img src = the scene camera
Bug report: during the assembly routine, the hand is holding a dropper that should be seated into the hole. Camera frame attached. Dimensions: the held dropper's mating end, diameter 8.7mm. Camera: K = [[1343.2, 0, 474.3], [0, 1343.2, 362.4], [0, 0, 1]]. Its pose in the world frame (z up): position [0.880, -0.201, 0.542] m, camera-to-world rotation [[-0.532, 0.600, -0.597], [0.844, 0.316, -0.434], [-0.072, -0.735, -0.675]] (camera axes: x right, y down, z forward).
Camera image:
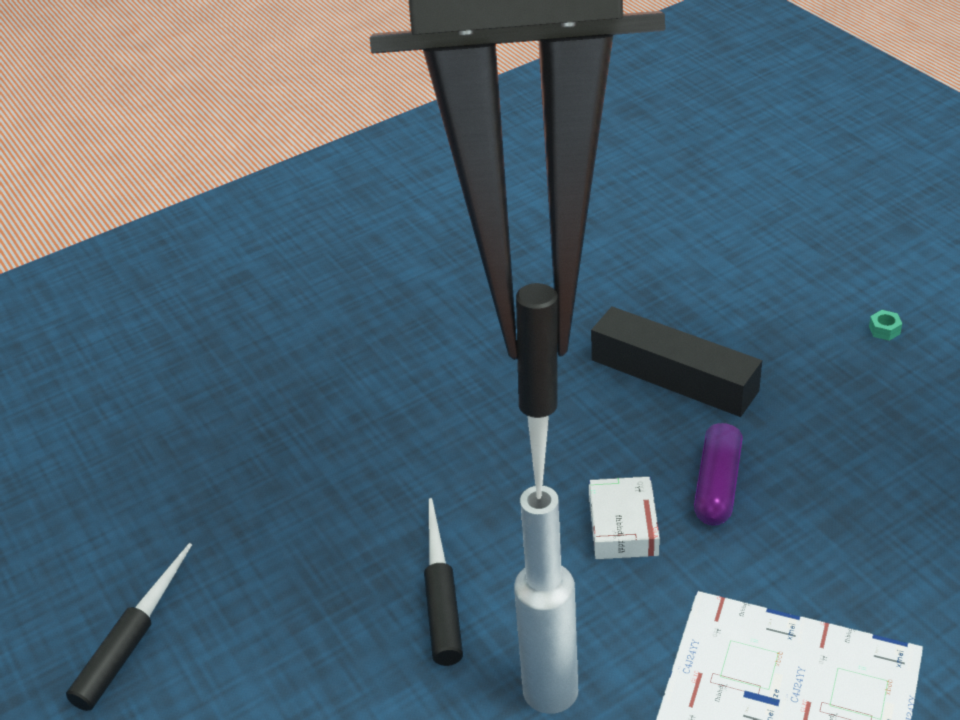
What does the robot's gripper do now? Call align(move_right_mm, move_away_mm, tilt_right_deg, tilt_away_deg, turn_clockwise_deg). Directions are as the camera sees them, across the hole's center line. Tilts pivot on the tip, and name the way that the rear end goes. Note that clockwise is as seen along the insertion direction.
align(0.1, -0.2, -2, -3, 0)

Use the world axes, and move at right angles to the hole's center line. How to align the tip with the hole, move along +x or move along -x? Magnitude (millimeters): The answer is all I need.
0.2 mm +x

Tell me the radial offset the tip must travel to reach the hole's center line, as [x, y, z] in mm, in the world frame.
[0.2, 0.2, 0.0]

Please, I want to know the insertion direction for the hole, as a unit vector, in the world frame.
[0.00, 0.00, -1.00]

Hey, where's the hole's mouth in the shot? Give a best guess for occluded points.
(539, 499)

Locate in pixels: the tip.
(538, 497)

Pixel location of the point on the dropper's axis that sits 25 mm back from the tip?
(538, 451)

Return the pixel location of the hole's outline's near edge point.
(539, 509)

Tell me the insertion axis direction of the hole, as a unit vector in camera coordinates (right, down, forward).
[0.07, 0.73, 0.67]

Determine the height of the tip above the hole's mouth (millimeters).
1.3

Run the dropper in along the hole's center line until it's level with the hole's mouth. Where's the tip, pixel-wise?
(539, 499)

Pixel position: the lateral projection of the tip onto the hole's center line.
(539, 497)

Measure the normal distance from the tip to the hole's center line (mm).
0.2
